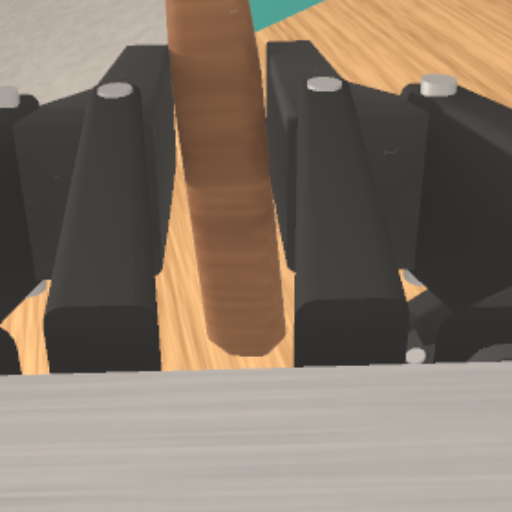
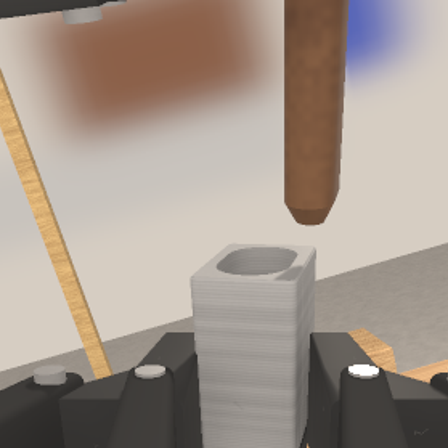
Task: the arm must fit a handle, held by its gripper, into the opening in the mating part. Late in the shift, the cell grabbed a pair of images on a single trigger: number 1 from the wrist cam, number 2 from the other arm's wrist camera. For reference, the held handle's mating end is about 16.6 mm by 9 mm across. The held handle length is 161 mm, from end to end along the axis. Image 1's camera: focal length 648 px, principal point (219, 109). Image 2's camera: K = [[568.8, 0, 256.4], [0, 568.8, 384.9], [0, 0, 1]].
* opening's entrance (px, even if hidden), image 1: (283, 405)
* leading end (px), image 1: (248, 347)
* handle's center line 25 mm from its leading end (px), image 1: (235, 242)
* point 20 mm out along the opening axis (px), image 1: (259, 322)
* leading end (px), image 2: (311, 216)
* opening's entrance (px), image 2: (258, 259)
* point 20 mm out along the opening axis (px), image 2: (255, 144)
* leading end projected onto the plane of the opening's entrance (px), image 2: (311, 252)
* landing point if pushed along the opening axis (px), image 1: (256, 373)

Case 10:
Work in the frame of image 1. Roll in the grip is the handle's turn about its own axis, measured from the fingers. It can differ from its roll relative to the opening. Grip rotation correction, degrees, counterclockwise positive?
+12°

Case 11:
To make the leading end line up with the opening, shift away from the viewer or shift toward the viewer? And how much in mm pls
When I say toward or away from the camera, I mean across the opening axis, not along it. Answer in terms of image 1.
10.9 mm toward

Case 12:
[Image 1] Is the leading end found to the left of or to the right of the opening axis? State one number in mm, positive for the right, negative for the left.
-3.5

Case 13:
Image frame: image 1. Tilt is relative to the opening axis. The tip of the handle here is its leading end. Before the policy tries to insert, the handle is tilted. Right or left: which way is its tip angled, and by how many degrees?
Left, 8 degrees

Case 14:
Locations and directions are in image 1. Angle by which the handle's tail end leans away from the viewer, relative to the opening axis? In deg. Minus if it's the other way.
-1

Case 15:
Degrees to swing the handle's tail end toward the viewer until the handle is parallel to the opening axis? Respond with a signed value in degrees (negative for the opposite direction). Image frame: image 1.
-1
